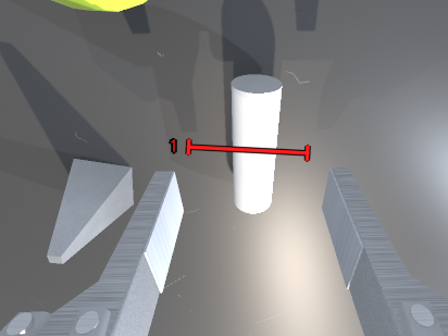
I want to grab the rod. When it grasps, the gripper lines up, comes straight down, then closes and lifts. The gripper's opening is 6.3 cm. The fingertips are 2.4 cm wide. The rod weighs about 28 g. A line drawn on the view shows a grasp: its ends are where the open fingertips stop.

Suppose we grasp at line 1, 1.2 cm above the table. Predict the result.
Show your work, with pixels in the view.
Open fingertips: (188, 146) and (307, 153)
Way in: clear.
The fingers overlap it by 1.1 cm from their tips.
Width at the pads: 2.2 cm
Once gripped, the pads press on it about 5° from head-on.
Weight: about 28 g
Center of mass: (254, 149), 0.0 cm horizontally from the middle of where it's gripped
The pads can hold that.
Answer: It's held firmly, and lifts cleanly.
